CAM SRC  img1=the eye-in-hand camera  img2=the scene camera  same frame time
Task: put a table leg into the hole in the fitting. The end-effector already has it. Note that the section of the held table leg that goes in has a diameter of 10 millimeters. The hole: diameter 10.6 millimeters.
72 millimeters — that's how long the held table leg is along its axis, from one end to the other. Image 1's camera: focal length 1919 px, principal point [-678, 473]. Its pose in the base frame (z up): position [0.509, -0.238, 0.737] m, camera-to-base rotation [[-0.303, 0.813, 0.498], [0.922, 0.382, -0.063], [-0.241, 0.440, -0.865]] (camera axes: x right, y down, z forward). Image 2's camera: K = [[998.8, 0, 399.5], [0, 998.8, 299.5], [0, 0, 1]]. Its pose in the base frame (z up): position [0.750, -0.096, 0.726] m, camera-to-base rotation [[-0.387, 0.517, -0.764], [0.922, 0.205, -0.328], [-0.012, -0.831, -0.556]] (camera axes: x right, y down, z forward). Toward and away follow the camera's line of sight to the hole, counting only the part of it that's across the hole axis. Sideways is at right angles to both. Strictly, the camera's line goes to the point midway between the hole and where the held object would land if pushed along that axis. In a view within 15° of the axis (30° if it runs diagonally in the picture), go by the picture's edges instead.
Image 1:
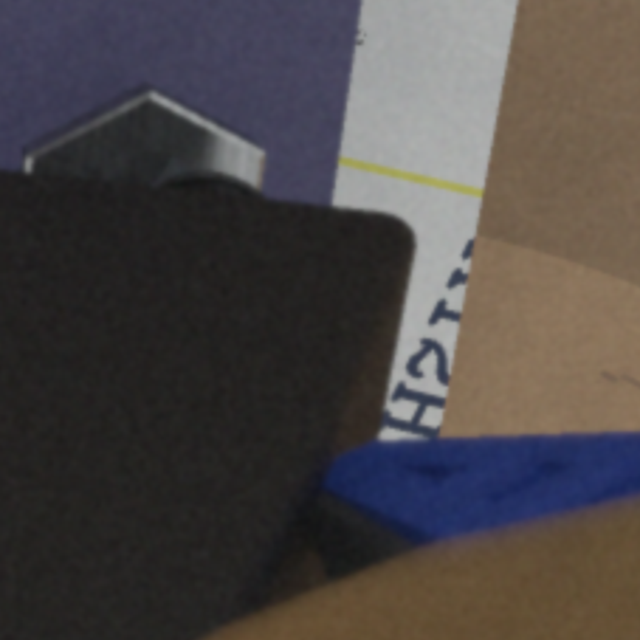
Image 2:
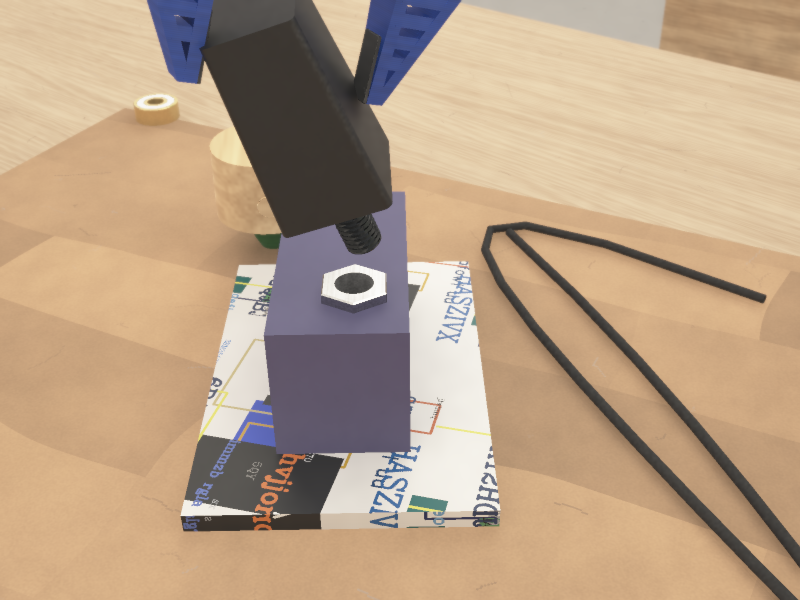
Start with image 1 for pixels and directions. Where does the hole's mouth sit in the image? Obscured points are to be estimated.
[138, 216]
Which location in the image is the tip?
[207, 227]
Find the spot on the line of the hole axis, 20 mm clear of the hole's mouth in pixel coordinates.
[175, 309]
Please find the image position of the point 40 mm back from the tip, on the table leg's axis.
[62, 560]
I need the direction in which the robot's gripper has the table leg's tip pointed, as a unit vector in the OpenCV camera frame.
[0.51, -0.58, 0.64]
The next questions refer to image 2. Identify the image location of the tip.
[364, 242]
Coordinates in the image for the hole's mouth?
[354, 283]
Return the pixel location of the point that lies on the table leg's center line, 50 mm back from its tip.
[289, 90]
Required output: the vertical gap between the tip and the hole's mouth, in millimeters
11 mm
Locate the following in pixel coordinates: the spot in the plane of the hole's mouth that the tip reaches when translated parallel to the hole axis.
[365, 277]
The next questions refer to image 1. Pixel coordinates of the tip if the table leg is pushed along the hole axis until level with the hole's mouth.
[185, 181]
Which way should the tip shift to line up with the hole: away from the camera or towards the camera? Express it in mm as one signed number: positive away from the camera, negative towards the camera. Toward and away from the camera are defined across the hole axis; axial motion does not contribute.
1
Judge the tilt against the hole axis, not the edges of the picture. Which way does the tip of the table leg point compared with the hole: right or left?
Right
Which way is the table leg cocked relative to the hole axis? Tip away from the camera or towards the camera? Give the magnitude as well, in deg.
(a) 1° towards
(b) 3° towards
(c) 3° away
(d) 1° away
b
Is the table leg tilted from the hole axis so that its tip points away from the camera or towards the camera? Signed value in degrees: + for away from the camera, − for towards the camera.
-3
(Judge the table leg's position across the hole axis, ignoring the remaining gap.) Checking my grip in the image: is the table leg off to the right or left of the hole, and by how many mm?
Right, 4 mm
